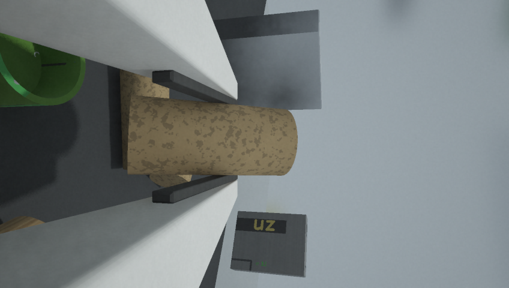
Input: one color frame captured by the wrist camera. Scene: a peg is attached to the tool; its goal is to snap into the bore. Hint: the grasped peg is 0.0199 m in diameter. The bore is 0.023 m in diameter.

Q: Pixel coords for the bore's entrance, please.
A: (45, 53)

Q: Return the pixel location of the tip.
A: (129, 134)

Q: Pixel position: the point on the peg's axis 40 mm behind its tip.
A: (275, 142)

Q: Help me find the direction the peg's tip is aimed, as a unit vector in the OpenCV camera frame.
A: [-0.94, -0.04, -0.35]

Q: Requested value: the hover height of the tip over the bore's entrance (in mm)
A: 22 mm

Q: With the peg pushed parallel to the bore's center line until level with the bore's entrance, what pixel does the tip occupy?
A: (57, 135)

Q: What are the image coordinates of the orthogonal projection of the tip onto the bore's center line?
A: (120, 46)

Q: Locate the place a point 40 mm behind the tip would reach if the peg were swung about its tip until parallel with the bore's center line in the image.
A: (288, 133)

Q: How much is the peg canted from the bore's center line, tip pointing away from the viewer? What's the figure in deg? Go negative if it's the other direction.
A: -33

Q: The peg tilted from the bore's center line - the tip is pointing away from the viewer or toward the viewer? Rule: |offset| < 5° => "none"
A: toward

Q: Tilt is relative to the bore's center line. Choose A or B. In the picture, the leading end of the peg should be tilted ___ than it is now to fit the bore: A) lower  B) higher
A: A

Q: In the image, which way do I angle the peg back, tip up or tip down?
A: Tip down

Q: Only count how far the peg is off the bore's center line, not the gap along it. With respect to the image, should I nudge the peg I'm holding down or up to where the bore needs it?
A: up

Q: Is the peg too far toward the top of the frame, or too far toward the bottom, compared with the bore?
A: Too far toward the bottom

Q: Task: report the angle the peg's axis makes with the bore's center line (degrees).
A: 34°
